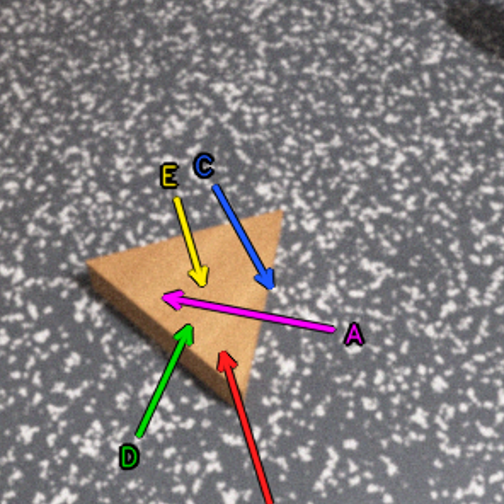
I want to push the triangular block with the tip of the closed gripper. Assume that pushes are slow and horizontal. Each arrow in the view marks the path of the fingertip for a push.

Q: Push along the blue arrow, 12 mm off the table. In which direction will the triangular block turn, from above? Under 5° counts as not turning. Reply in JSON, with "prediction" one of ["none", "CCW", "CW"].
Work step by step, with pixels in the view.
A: The push goes from [215, 187] to [270, 286].
In the view, it goes mostly down.
The center of mass is at [204, 295]. Projected to the push's height, it's at [203, 289].
The push's line passes right of the center of mass.
Pushing down, right of the center of mass, turns it clockwise.
Answer: {"prediction": "CW"}
